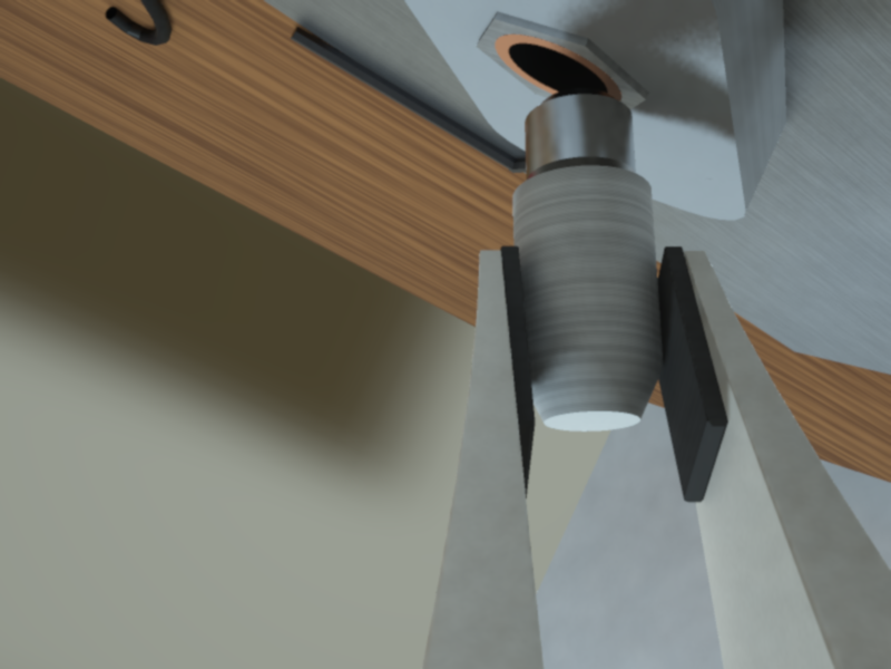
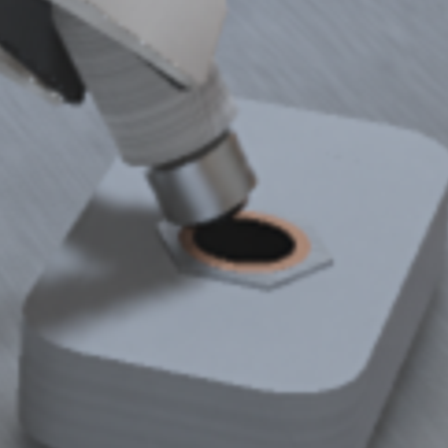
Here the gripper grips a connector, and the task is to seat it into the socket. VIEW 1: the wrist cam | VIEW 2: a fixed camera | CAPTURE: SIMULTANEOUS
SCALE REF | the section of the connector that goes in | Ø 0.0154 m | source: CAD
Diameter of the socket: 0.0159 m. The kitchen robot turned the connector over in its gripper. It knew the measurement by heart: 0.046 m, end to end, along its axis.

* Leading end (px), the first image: [577, 107]
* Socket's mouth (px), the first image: [557, 72]
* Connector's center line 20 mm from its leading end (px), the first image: [583, 235]
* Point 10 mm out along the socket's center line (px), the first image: [529, 133]
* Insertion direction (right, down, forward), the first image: [0.43, -0.90, 0.06]
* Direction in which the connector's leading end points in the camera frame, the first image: [0.00, -0.96, 0.29]
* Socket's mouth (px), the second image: [244, 241]
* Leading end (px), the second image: [217, 210]
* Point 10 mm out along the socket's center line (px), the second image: [248, 182]
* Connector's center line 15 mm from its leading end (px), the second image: [176, 127]
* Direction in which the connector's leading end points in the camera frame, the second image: [0.44, 0.88, 0.19]
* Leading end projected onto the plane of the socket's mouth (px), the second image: [216, 232]
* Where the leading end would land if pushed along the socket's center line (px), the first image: [588, 84]
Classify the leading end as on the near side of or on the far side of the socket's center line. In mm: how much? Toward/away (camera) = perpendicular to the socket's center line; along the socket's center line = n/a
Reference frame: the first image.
0.7 mm to the near side
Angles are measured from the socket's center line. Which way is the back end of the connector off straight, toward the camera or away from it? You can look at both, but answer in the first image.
Toward the camera, by 15°.
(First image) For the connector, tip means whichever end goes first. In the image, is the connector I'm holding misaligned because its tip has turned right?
No
